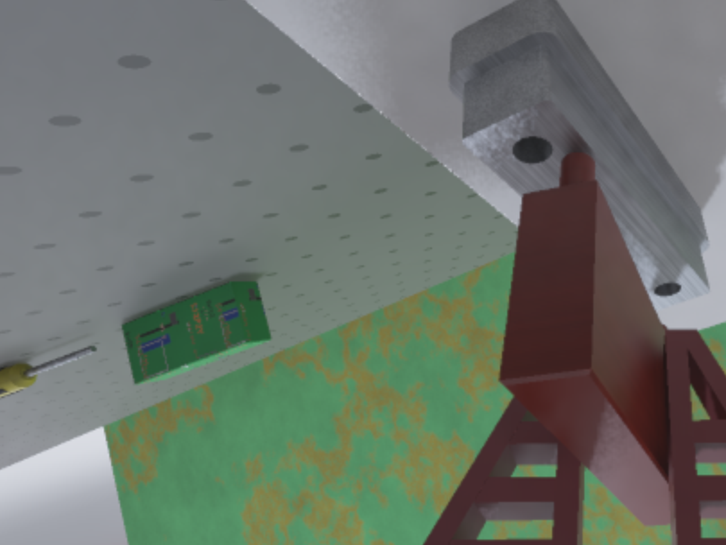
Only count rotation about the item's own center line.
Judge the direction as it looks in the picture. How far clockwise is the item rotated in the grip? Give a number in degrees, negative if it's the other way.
-15
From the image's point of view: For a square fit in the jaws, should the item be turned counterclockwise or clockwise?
clockwise
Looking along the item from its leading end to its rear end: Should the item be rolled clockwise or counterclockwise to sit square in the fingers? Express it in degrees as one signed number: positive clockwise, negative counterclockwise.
-15
